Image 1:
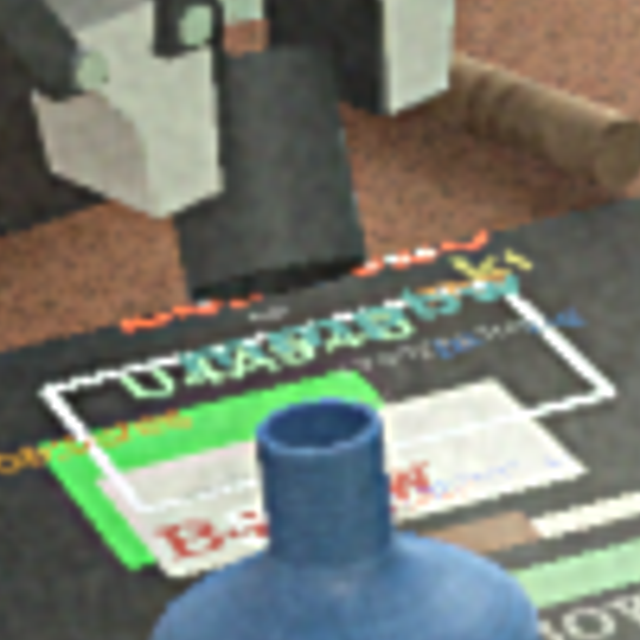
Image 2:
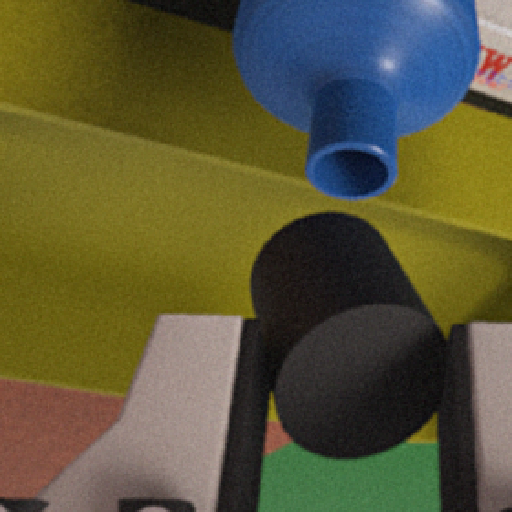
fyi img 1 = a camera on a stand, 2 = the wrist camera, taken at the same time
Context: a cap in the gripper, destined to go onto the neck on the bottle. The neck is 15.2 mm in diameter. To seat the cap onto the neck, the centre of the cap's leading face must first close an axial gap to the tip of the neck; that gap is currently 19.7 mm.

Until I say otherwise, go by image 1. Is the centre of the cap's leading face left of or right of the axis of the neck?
left
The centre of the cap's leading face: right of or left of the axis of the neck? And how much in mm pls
3 mm left
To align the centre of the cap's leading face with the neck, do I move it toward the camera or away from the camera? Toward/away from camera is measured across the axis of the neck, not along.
away
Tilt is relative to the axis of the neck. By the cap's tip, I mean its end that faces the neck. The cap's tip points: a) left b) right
b
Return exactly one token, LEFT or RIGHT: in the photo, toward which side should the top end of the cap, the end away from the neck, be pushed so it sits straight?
RIGHT
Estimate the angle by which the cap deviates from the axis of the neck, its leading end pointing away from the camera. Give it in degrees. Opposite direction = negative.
-32
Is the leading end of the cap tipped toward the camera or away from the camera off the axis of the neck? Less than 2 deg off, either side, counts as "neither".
toward
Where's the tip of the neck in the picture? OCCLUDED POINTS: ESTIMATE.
(318, 425)
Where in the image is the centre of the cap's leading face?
(279, 281)
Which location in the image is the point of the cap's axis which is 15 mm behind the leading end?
(253, 155)
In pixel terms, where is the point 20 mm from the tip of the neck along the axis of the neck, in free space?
(301, 269)
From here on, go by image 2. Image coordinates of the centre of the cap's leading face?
(322, 276)
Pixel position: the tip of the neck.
(351, 173)
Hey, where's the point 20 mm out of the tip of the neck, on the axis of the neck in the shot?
(345, 279)
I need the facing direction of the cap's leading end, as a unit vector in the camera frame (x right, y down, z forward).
[-0.28, -0.32, 0.90]
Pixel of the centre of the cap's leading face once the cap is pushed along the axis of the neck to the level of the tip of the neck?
(330, 172)
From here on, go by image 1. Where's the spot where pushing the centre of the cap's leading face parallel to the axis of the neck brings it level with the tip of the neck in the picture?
(296, 435)
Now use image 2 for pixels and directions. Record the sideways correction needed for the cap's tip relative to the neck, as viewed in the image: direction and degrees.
Right, 15°
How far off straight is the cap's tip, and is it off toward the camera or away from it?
29°, away from the camera
